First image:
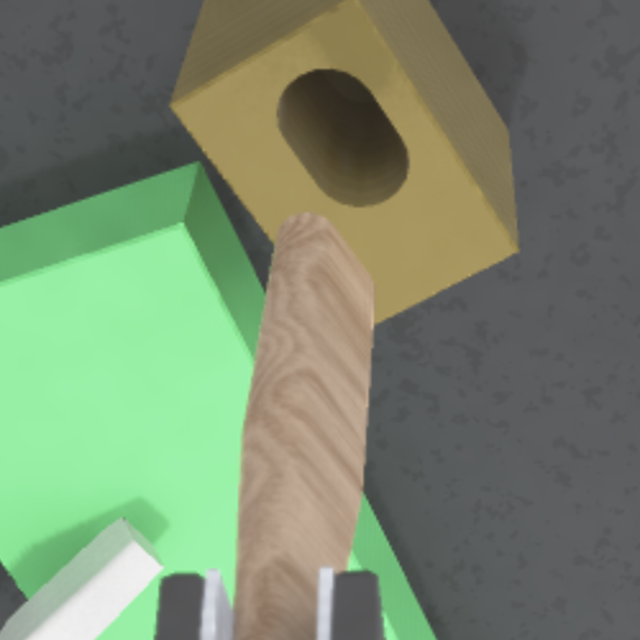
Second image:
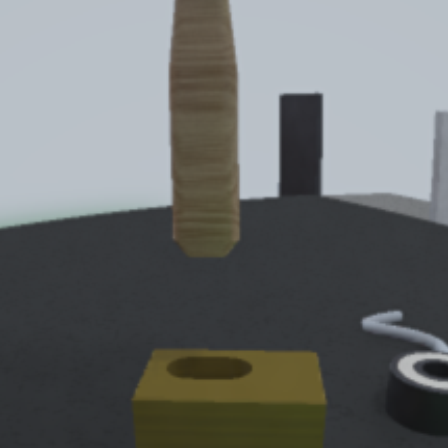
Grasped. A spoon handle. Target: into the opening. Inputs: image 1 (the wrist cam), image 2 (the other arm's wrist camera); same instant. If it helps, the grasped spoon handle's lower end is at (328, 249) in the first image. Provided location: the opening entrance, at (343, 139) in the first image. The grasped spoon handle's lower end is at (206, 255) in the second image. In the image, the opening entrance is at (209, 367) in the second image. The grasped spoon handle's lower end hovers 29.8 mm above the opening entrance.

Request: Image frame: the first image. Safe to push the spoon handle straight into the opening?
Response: Yes. It's lined up and straight, so slide it straight in.
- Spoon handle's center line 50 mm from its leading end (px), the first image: (297, 508)
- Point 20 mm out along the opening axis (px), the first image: (336, 208)
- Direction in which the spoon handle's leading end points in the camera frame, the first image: [0.01, -0.60, 0.80]
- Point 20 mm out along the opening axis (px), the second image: (207, 293)
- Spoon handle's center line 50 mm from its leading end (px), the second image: (202, 45)
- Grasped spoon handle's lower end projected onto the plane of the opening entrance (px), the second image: (208, 368)
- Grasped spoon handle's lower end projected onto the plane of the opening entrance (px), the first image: (340, 141)
